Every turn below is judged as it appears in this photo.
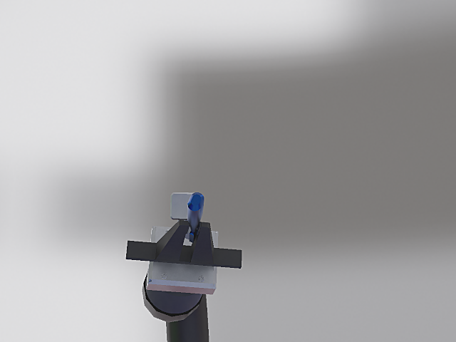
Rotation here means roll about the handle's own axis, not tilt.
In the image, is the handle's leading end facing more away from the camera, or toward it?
Toward
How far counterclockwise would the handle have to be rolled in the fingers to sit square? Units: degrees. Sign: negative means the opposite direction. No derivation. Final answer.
20
